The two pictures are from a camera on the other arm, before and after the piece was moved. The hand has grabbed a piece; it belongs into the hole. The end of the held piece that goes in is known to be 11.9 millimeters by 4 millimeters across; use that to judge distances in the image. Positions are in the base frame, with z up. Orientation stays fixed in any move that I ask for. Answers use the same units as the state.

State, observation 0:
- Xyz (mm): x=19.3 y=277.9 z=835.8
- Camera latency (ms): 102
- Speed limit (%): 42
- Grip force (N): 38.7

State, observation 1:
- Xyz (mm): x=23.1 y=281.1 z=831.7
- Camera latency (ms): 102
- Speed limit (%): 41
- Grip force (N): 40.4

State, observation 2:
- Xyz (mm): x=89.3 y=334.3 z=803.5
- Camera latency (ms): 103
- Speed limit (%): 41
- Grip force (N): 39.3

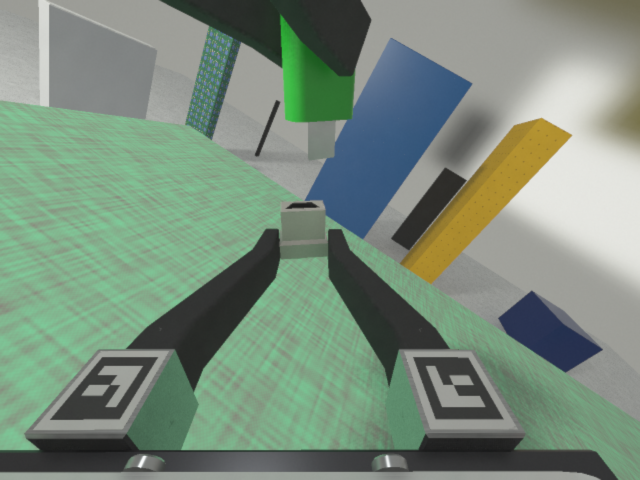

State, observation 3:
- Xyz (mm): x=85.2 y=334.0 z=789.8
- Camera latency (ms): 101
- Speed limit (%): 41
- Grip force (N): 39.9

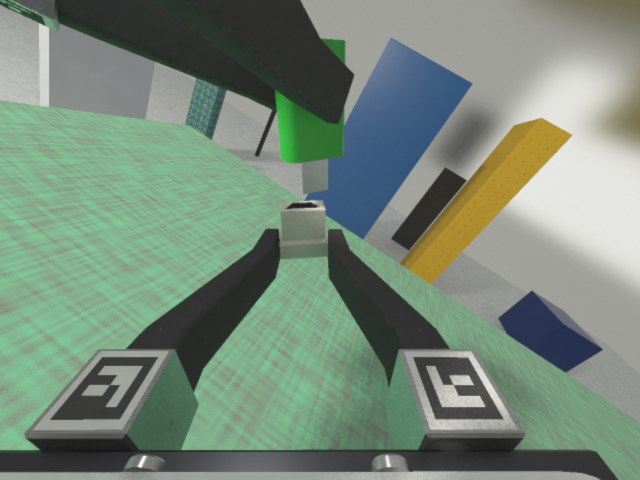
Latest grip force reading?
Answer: 39.9 N
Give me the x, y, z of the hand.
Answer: x=85.2 y=334.0 z=789.8
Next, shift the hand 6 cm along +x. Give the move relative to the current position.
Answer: x=60.0 y=0.0 z=0.0
